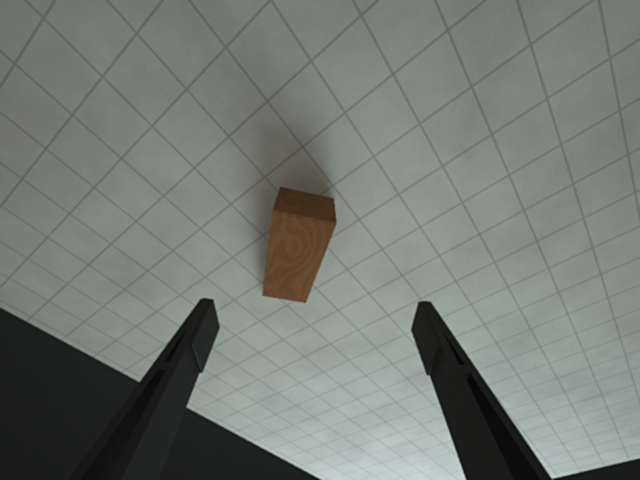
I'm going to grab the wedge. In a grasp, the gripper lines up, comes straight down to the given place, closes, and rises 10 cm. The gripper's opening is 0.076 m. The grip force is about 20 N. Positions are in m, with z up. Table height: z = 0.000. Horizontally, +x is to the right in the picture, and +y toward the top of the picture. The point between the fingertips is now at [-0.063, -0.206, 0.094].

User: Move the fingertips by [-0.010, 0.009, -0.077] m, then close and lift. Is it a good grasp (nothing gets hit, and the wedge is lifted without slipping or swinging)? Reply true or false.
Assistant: true
